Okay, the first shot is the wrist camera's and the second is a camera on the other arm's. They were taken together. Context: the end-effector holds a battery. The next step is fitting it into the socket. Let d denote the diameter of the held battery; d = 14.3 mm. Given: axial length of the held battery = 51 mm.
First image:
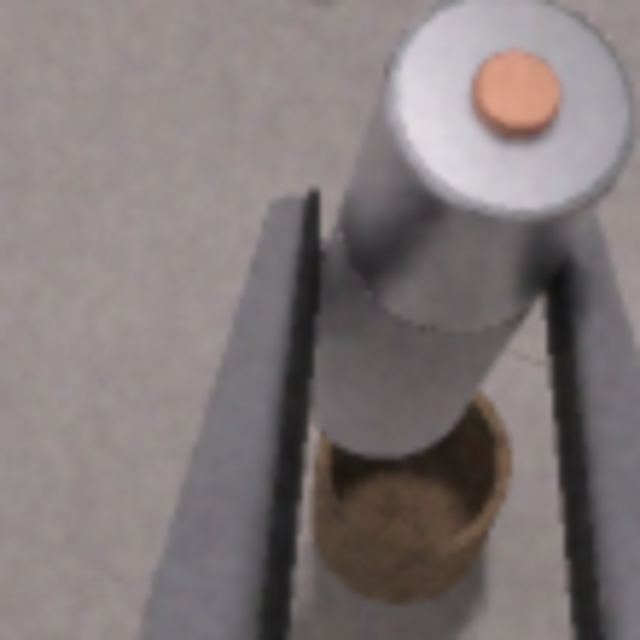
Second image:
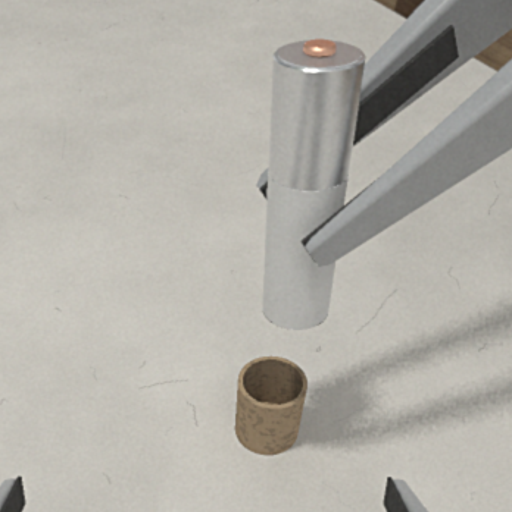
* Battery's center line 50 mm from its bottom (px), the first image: [513, 99]
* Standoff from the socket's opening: 28.4 mm
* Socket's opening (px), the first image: [414, 459]
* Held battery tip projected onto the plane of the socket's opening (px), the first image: [364, 461]
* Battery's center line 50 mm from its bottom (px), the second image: [319, 52]
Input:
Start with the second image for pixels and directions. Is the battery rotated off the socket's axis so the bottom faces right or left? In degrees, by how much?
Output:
Right, 2.7 degrees
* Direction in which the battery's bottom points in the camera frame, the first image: [-0.18, 0.47, 0.87]
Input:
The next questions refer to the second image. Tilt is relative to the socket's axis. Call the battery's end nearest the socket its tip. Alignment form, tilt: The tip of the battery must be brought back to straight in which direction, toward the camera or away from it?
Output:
The tip must be brought back 4.3° away from the camera.
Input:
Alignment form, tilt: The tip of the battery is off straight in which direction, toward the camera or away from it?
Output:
The tip is off straight by 4.3° toward the camera.
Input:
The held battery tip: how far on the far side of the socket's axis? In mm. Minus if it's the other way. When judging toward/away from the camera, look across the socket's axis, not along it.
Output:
-3.6
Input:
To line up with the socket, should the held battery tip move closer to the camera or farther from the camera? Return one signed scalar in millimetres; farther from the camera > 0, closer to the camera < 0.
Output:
3.6
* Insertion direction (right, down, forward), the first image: [-0.10, 0.47, 0.87]
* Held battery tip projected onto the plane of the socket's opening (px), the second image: [282, 393]
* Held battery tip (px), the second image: [295, 310]
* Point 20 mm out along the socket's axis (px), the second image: [280, 325]
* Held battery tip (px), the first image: [381, 367]
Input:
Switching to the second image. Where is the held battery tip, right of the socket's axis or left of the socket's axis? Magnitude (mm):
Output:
Right, 2.8 mm
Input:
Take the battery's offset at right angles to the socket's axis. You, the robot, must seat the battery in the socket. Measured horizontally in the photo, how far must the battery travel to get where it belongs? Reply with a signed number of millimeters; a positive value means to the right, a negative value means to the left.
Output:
-2.8 mm
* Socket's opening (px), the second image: [272, 381]
